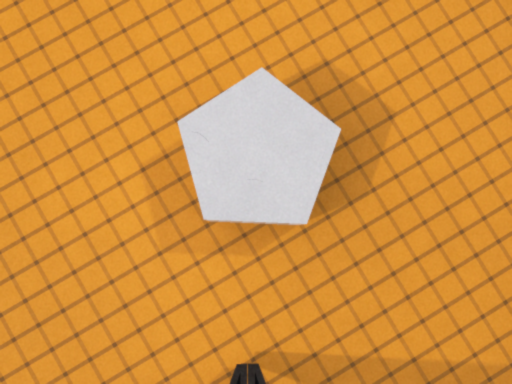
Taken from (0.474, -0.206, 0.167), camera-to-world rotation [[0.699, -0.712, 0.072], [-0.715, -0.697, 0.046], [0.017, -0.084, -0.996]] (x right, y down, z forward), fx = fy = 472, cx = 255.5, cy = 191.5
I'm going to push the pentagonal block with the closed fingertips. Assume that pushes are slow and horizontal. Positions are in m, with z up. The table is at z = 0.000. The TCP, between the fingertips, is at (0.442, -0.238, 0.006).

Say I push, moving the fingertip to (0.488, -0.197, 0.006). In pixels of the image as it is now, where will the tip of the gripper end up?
(258, 184)

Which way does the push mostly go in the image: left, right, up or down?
up

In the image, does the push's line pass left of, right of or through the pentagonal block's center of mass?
Through it

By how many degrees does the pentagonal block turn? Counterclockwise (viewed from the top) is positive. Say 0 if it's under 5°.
0
